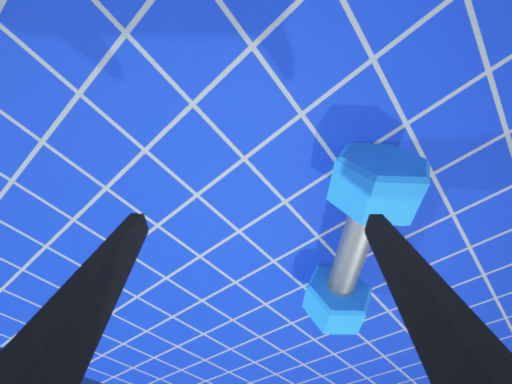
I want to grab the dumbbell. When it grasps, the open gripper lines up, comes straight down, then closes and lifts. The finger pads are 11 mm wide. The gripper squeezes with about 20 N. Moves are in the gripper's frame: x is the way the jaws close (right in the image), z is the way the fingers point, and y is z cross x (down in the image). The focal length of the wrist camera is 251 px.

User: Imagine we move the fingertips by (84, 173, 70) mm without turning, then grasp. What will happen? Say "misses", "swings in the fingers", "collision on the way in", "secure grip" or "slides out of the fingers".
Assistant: swings in the fingers

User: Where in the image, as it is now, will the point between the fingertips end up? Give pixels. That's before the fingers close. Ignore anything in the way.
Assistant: (334, 304)

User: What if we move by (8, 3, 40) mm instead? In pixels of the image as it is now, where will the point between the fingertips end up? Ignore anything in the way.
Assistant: (269, 182)

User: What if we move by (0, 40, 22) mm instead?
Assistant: (256, 249)
